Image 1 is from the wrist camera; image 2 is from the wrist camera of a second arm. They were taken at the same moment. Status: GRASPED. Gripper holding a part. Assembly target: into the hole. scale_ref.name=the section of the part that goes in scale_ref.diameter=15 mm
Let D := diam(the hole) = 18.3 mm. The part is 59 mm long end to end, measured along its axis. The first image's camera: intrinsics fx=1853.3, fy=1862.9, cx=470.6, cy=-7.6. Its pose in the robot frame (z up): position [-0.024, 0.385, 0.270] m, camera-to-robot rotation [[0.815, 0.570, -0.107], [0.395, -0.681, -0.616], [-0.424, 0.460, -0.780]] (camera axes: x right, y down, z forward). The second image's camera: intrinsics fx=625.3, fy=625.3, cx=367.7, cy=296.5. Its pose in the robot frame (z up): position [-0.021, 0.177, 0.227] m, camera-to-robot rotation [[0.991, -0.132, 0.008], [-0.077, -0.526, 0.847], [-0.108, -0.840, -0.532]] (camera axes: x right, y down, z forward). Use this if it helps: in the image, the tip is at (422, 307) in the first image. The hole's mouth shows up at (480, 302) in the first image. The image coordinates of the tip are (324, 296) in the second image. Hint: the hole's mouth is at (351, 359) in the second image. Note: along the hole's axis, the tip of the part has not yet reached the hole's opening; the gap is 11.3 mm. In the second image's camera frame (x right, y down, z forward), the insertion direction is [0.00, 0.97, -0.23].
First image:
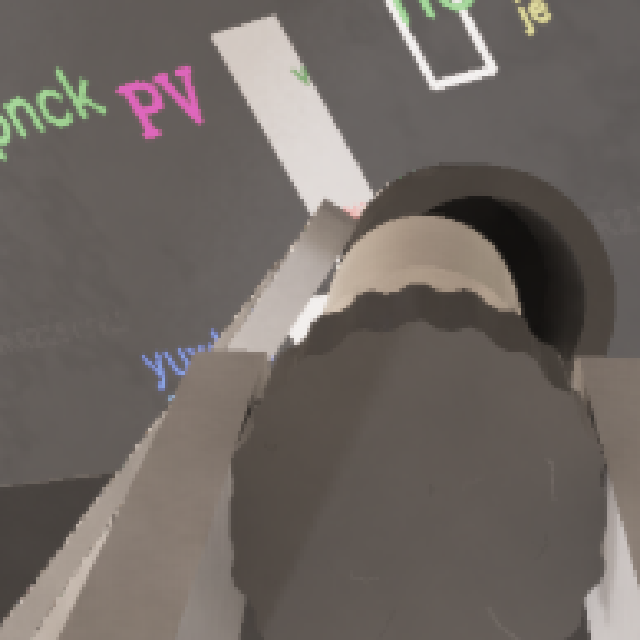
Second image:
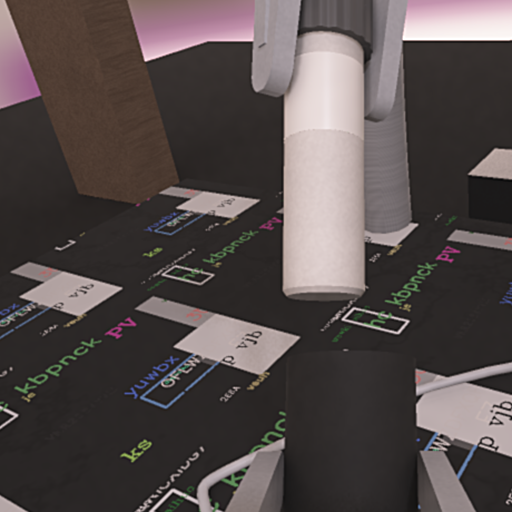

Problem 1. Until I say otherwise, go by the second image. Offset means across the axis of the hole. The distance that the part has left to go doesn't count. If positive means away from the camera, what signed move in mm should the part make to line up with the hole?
+3 mm

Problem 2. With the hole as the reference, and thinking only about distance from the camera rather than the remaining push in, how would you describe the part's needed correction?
Further from the camera

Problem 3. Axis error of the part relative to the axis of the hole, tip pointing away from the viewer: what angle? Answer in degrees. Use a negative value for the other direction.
6.4

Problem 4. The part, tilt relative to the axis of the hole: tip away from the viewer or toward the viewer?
Away

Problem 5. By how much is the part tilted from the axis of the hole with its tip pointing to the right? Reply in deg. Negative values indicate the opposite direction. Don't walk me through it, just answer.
0.7

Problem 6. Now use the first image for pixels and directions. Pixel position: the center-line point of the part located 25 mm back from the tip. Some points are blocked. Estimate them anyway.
(421, 371)

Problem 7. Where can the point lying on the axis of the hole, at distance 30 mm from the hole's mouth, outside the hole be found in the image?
(522, 335)

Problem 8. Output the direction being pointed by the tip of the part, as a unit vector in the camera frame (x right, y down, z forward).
[-0.02, 0.00, 1.00]

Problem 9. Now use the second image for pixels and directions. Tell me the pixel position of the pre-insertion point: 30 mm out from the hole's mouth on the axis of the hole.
(352, 206)

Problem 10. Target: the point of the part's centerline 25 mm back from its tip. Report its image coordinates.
(324, 165)

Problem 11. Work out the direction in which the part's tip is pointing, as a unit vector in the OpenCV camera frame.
[0.01, 0.99, -0.12]

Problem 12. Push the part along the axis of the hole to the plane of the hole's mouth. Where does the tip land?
(323, 357)

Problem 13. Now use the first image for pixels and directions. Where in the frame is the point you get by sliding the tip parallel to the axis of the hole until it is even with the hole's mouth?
(414, 297)

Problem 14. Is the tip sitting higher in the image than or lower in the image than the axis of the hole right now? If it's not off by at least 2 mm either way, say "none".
none

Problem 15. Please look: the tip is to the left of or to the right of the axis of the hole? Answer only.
Left
